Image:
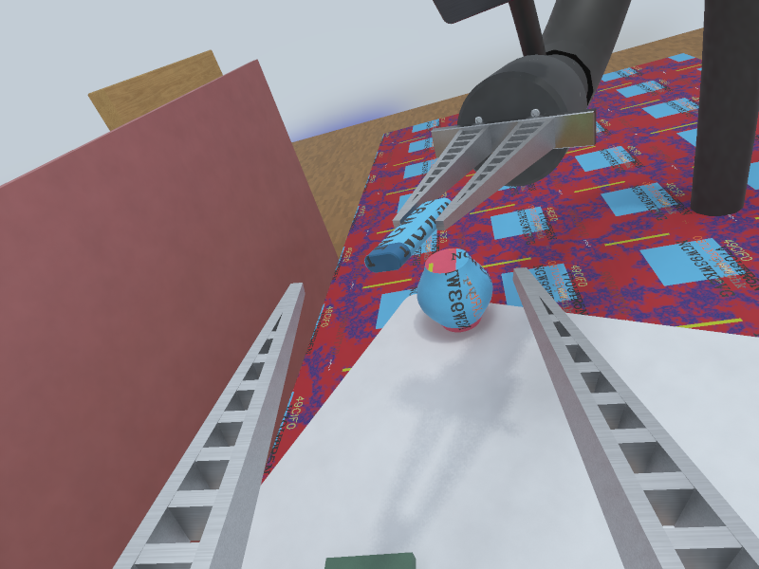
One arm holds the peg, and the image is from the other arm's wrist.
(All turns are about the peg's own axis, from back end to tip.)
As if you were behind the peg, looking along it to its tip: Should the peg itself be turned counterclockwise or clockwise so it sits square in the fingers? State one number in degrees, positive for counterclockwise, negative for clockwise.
11
